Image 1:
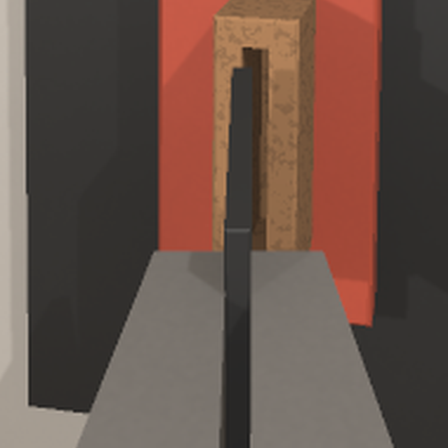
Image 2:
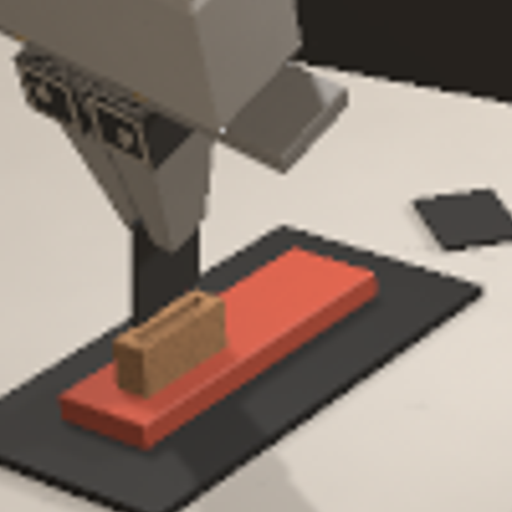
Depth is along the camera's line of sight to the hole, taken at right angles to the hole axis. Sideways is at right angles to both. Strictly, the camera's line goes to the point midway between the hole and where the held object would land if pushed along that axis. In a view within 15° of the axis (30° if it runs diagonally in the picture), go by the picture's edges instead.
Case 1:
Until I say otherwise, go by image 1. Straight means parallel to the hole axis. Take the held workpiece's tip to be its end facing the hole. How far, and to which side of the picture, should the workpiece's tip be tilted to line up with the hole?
13° to the right
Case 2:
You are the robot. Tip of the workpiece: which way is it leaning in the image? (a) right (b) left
b
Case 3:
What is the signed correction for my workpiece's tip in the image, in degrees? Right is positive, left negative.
13°
